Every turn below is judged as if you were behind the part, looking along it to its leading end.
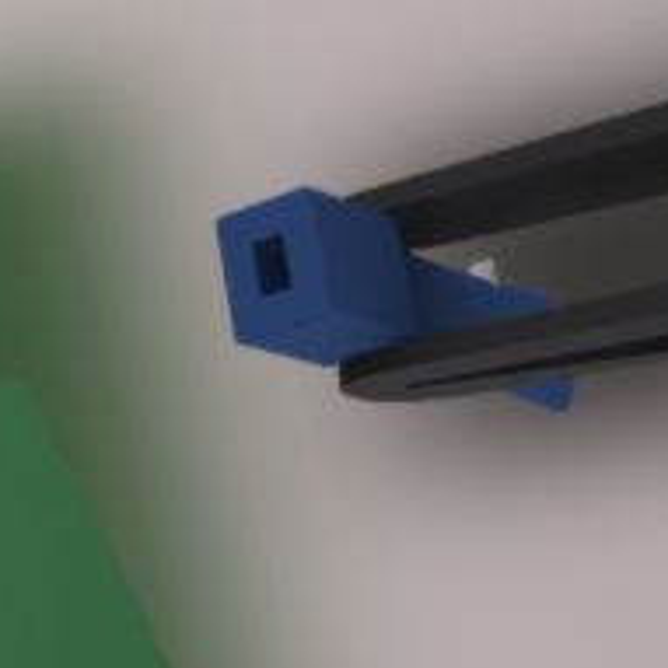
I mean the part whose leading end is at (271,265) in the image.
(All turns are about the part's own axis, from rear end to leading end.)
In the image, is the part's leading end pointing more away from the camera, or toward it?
Toward
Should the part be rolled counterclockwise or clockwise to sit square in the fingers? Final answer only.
Counterclockwise
